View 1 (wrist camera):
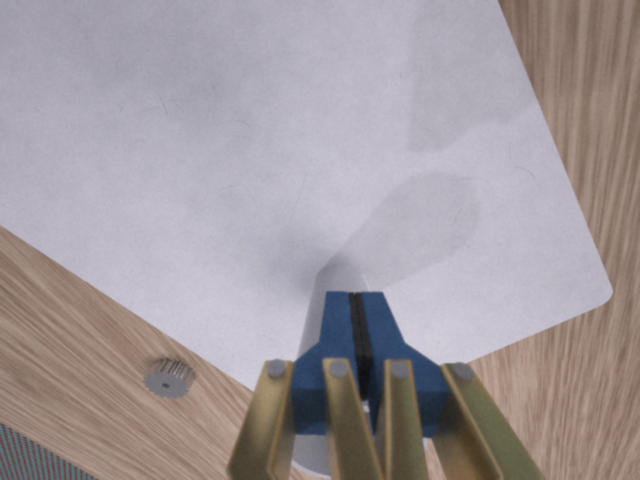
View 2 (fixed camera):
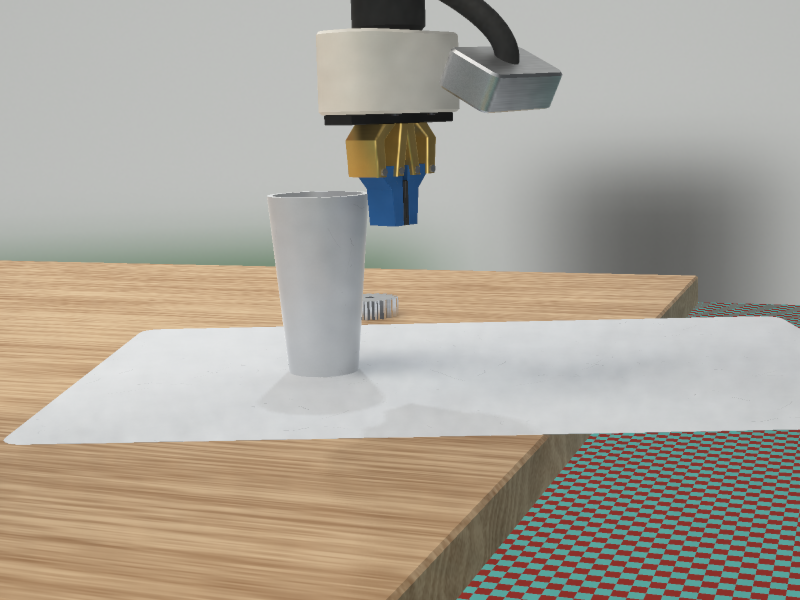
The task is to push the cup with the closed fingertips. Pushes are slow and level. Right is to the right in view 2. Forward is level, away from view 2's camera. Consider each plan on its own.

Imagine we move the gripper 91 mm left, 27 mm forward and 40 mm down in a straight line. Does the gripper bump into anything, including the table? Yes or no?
Yes

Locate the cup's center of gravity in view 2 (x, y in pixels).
(321, 284)

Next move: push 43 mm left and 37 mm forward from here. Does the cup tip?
Yes.
